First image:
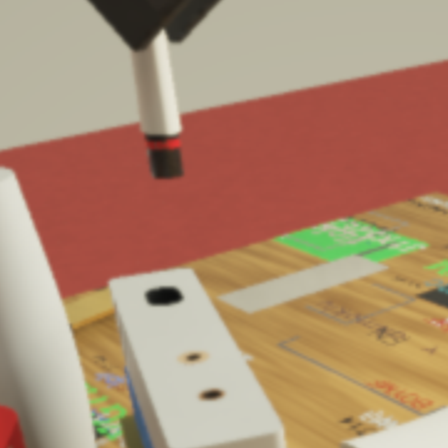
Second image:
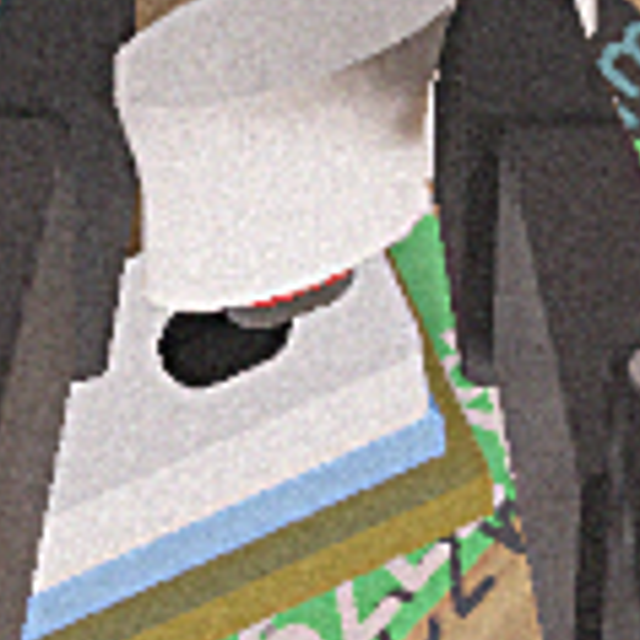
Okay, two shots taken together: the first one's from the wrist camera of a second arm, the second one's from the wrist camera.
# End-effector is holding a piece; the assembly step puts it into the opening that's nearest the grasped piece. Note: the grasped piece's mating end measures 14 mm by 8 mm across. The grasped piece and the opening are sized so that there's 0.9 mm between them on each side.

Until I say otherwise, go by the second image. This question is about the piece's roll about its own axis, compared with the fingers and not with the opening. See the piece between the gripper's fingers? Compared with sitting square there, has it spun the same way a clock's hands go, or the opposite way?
It has spun the opposite way to a clock's hands, by 21°.
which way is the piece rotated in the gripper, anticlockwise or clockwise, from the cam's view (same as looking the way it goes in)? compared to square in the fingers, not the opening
anticlockwise
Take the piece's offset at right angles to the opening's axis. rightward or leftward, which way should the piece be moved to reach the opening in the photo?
leftward
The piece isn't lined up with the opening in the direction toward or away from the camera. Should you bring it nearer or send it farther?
Farther
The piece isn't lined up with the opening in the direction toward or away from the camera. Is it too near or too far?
Too near
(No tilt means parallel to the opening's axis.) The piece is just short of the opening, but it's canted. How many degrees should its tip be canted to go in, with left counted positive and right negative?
-6°
